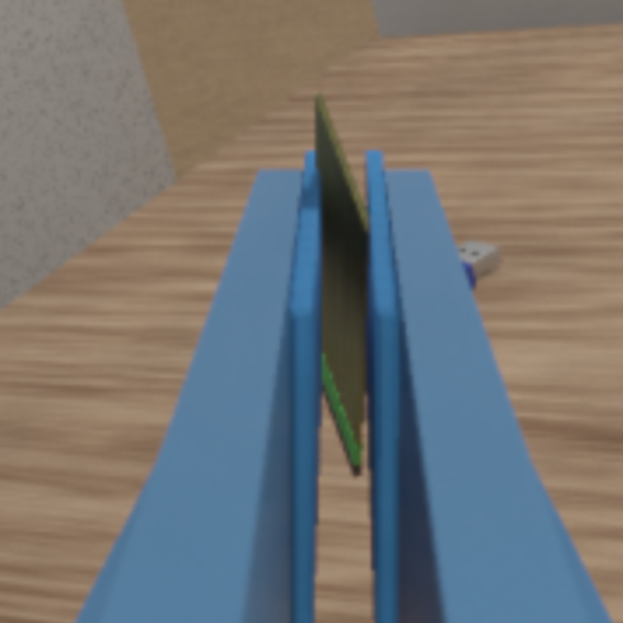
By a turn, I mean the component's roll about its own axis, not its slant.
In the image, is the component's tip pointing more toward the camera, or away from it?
Away
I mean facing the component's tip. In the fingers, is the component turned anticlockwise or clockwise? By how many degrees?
20° clockwise
